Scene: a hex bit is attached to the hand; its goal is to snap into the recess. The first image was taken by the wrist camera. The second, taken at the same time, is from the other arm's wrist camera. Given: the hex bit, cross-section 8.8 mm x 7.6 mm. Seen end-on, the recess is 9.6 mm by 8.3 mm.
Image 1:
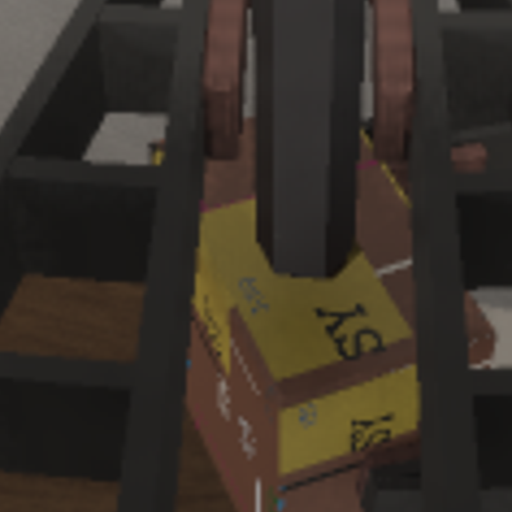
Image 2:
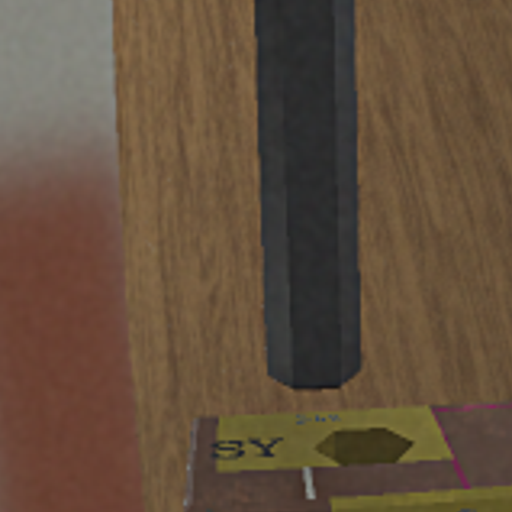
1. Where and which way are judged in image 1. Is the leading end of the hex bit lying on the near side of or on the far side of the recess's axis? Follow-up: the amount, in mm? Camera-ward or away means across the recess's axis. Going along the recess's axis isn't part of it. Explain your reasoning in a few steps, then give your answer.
Image 1: tip at (304, 247), recess at (311, 244)
Image 2: tip at (314, 377), recess at (364, 446)
Let g be the gap along the axis, d the offset away from image 1's camera, and s the offset to the right in image 1
s ≈ -0.6 mm
In image 1 it looks -0.3 mm out along the axis: 0.61 g + 0.8 d = -0.3
In image 2 it looks 6.4 mm out along the axis: 0.92 g - 0.12 d - 0.38 s = 6.4
Solving: g = 6.1 mm, d = -5.0 mm
Final answer: Near side, 5.0 mm
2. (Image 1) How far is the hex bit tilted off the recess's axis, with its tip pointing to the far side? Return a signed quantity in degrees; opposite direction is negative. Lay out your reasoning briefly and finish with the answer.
If it were straight, the hex bit would be seen about 37° from end-on
It's seen about 37° from end-on
Its tail end leans 37 - 37 = 0°
Final answer: 0
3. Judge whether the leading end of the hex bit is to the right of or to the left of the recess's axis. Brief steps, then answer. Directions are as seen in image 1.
Tip at (304, 247), recess at (311, 244)
Gap along the axis ≈ 6.0 mm
Pushed straight in, it lands at (303, 284)
Its miss has a component of 6.7 px left
Scale that way ≈ 10.75 px/mm
Offset = 6.7 / 10.75 = 0.6 mm
Final answer: Left
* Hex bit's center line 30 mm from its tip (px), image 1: (309, 21)
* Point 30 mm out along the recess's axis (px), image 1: (318, 30)
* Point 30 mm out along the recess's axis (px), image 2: (359, 119)
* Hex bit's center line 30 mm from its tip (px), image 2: (305, 48)
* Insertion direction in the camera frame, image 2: [0.01, 0.98, 0.20]
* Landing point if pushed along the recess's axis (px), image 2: (316, 437)
